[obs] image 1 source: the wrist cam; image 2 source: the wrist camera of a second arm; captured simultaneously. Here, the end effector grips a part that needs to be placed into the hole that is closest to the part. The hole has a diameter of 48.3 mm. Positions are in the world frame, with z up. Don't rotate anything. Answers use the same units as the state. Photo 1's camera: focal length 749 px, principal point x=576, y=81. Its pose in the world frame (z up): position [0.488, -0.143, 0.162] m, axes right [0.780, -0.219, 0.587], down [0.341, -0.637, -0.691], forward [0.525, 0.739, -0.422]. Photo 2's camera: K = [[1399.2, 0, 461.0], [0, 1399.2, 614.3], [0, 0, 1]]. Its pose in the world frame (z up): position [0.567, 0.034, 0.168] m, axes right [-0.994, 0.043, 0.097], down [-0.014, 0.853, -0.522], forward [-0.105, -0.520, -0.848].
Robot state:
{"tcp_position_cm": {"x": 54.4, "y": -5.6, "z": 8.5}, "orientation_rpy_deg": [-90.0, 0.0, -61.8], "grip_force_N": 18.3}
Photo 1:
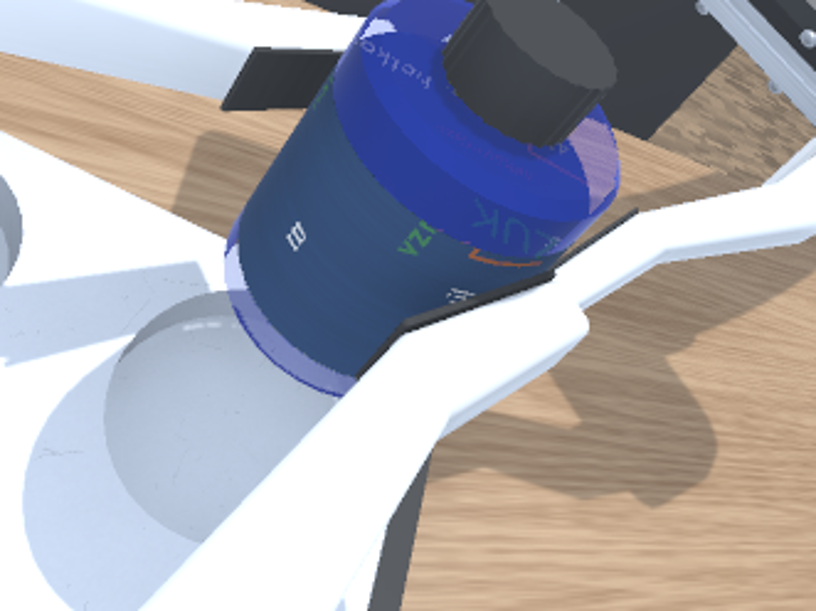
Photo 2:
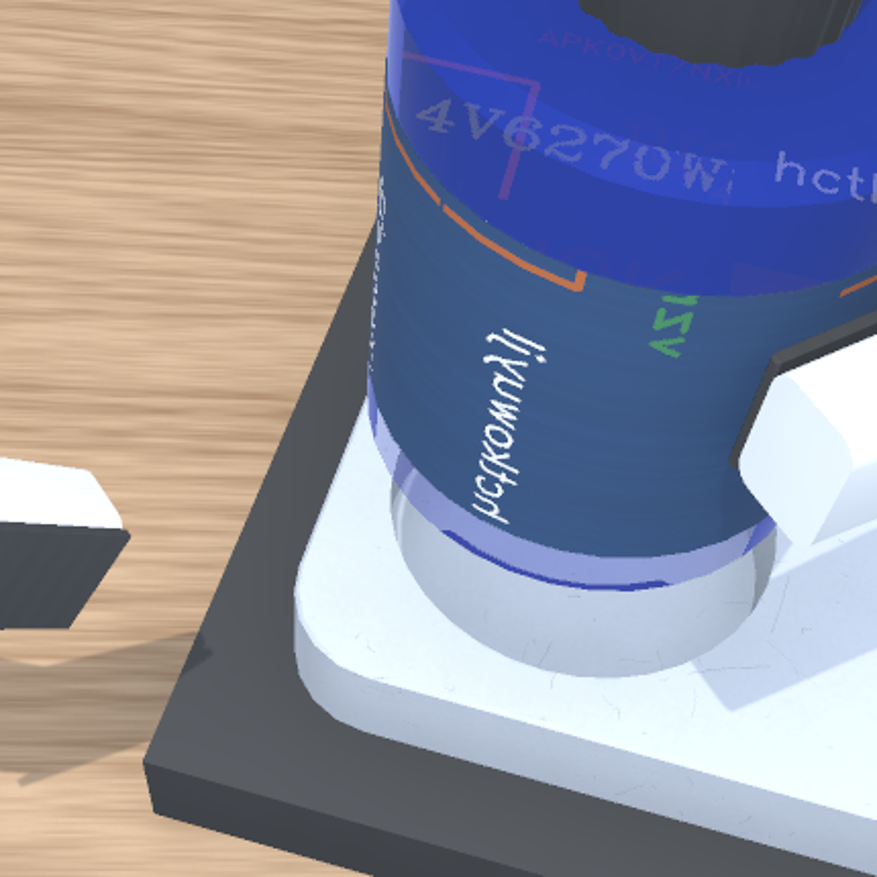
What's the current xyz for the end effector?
{"x": 54.4, "y": -5.6, "z": 8.5}

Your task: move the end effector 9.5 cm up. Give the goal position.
{"x": 54.4, "y": -5.6, "z": 18.0}

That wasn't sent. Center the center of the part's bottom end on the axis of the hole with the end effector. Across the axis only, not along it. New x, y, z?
{"x": 53.9, "y": -6.4, "z": 8.5}
